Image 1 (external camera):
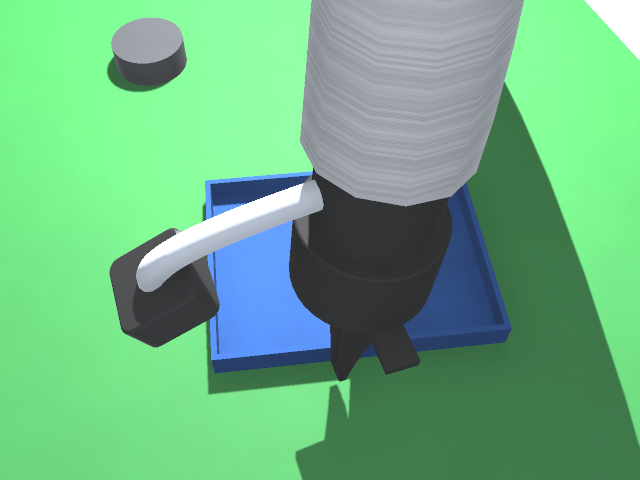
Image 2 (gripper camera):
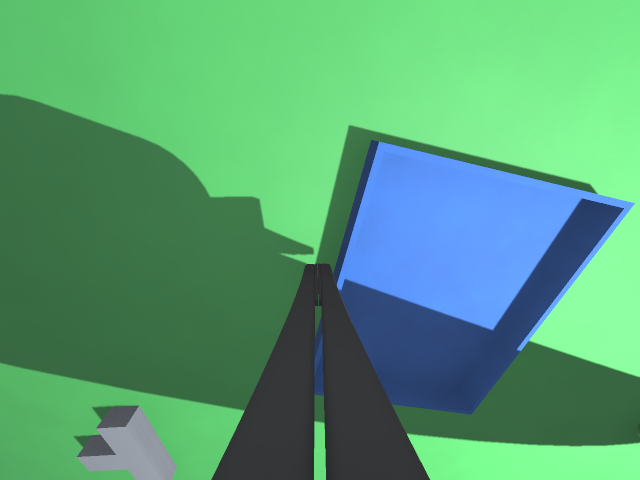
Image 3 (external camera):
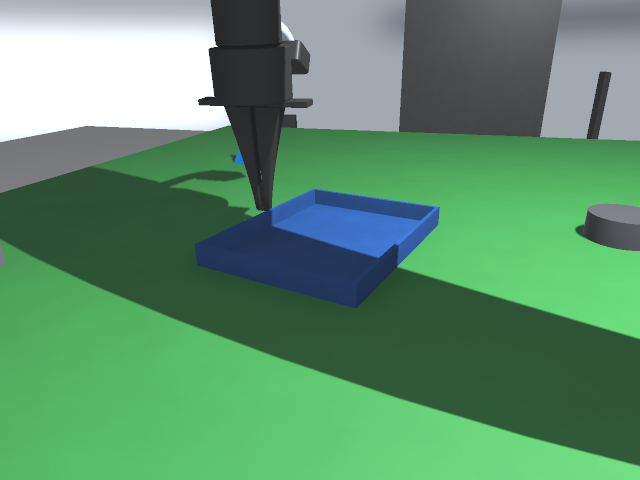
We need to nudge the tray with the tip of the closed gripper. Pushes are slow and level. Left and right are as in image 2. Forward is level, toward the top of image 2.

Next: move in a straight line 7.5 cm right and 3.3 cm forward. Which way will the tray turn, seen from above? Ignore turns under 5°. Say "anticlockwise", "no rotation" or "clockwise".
clockwise

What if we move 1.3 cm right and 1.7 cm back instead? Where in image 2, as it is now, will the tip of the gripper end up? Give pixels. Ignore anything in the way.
[336, 287]

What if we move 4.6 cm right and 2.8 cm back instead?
[381, 300]

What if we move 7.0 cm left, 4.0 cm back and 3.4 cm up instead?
[203, 353]
